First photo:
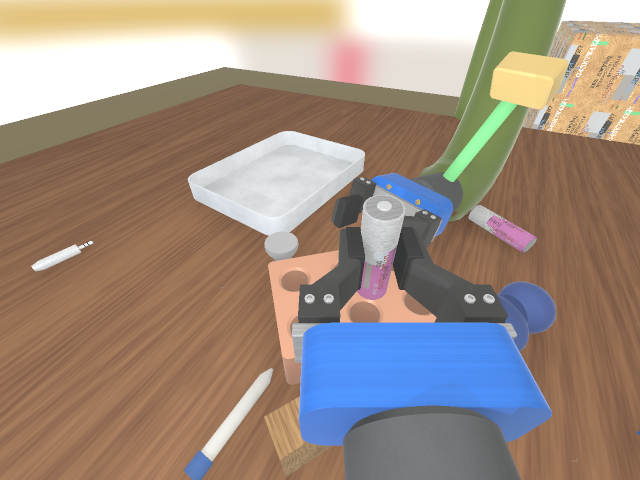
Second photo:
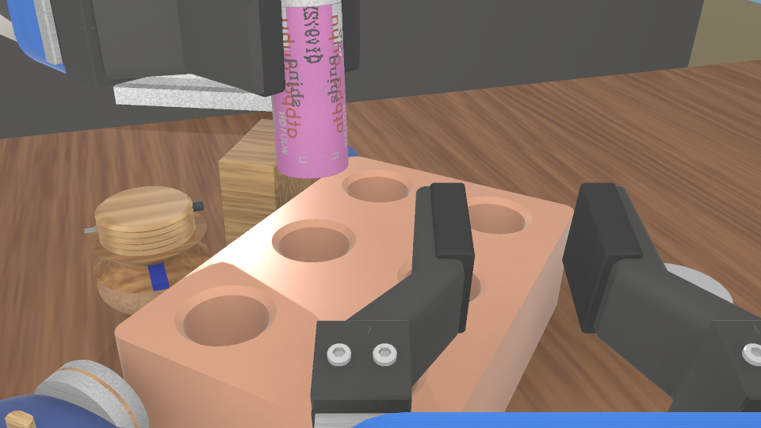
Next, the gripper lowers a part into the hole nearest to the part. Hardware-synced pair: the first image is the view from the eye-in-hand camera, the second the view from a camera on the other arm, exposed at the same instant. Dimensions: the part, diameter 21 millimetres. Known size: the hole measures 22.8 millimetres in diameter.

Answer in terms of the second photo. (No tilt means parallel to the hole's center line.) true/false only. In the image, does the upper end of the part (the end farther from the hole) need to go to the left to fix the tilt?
false

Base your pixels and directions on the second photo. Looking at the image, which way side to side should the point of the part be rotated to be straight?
Left

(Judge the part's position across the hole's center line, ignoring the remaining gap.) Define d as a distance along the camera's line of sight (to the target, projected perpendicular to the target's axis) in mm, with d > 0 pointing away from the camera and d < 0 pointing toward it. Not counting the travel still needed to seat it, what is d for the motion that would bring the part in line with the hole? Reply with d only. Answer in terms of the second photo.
2.6

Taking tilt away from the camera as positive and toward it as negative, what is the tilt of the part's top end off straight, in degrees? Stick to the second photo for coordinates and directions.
+5°

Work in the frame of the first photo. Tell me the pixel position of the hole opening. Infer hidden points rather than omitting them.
(365, 312)

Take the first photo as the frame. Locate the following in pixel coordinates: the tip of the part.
(371, 286)

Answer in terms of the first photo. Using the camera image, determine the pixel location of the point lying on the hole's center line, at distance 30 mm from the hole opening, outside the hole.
(369, 286)

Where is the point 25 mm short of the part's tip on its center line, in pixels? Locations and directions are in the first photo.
(374, 263)

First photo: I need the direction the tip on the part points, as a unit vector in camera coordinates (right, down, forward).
[0.03, 0.69, 0.72]

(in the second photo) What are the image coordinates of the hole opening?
(314, 239)

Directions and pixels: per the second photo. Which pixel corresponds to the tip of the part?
(313, 166)

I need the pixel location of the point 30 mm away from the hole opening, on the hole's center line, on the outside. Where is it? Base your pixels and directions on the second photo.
(311, 153)

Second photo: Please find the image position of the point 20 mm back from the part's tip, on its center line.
(308, 100)

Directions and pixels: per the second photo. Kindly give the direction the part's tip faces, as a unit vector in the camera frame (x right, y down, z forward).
[0.02, 0.91, 0.41]

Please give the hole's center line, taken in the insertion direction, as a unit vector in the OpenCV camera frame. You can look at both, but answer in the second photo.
[-0.02, 0.88, 0.48]

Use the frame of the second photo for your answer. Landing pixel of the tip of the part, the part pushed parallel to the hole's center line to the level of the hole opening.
(315, 243)

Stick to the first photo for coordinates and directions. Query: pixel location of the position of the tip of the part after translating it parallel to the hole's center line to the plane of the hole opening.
(366, 310)

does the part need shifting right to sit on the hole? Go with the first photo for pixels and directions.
no

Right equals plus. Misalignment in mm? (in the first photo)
1.0 mm

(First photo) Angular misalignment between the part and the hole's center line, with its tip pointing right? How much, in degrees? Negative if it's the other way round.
0
